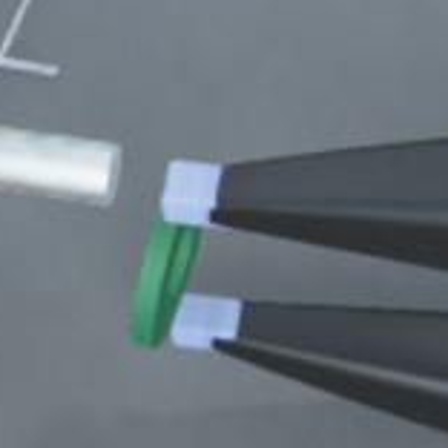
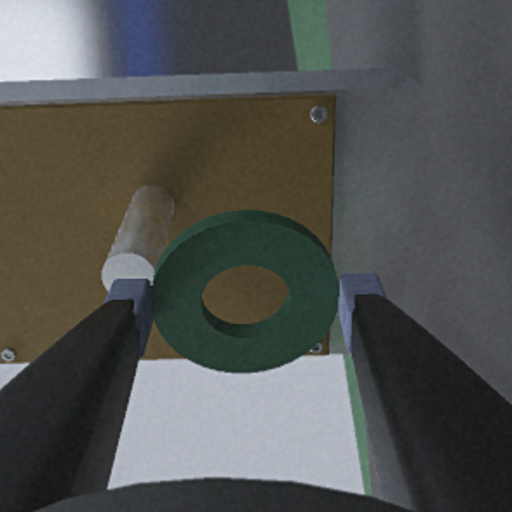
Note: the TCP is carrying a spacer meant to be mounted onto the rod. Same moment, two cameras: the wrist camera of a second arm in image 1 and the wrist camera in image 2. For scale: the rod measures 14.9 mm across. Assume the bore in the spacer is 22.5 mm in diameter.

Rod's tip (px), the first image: [113, 174]
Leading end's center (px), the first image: [160, 255]
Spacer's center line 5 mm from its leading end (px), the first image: [178, 260]
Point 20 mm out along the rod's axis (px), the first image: [196, 187]
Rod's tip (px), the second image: [128, 277]
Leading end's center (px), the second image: [244, 289]
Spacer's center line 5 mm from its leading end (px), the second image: [245, 301]
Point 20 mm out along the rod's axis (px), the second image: [115, 316]
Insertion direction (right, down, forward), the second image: [0.01, -0.42, 0.91]
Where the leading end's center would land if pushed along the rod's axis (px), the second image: [244, 271]
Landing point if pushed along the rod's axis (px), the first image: [121, 249]
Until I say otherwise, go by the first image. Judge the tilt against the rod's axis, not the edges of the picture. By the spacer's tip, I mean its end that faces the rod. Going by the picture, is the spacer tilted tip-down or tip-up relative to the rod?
tip-up
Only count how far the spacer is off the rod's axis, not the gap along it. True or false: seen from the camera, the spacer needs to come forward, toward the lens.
True
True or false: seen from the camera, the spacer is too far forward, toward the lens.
False
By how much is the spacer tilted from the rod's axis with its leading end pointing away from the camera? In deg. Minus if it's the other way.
1
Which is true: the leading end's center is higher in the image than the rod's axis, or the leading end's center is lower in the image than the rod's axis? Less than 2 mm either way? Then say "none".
Lower
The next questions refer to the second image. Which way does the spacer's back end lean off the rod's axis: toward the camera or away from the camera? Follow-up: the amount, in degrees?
5° away
